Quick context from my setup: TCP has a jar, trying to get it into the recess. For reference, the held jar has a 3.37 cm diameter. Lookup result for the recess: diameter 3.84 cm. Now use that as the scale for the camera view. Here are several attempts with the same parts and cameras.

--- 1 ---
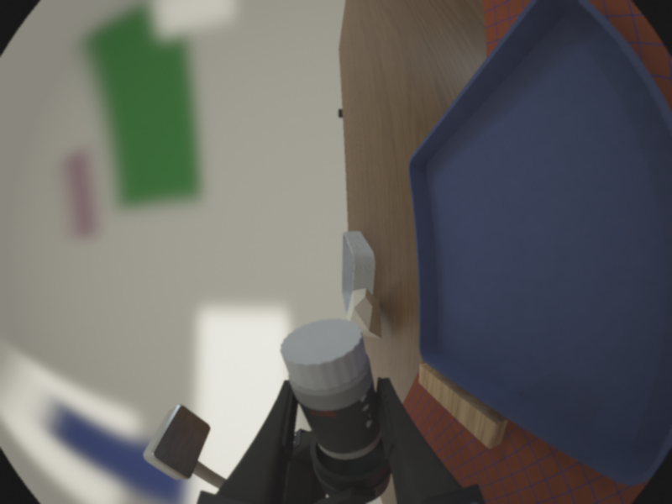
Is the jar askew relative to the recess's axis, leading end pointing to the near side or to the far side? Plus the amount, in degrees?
Near side, 4.2 degrees
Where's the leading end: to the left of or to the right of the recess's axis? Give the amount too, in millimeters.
Left, 0.2 mm
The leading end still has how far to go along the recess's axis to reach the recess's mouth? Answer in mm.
7.4 mm

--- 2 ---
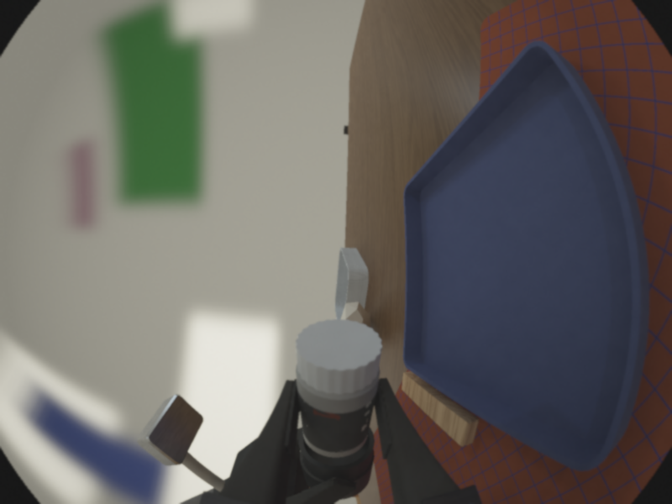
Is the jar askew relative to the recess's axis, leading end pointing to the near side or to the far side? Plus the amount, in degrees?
Far side, 3.8 degrees
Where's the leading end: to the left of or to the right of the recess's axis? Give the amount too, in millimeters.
Left, 0.5 mm
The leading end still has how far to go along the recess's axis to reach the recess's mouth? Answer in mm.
14.7 mm

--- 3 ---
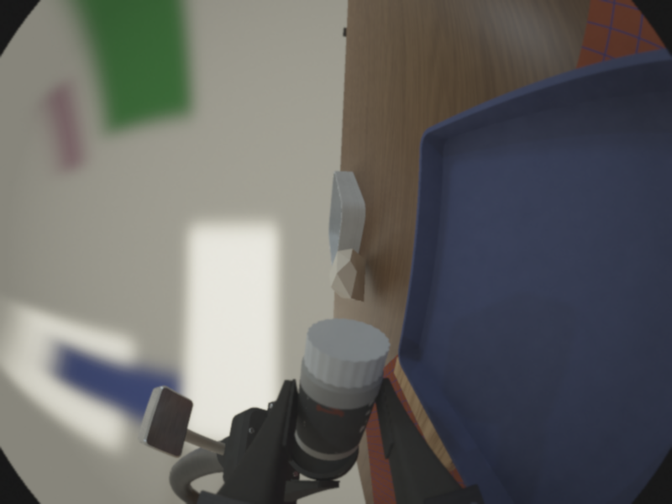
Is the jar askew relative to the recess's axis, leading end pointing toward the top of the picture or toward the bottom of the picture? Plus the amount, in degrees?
Down, 24.5 degrees
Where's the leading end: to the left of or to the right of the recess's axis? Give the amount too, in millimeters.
Right, 4.7 mm
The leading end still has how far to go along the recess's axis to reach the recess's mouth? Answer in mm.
Hard to tell when looking along the axis: about 5 to 21 mm. A side view would settle it.

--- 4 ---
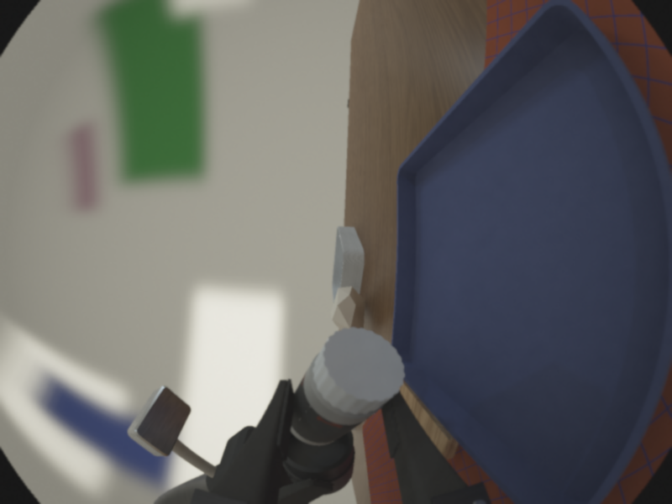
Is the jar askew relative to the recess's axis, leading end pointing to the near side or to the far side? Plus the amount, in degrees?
Far side, 16.4 degrees
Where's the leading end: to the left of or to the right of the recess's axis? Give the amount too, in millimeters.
Right, 1.9 mm
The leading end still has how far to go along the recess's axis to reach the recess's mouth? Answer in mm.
15.1 mm
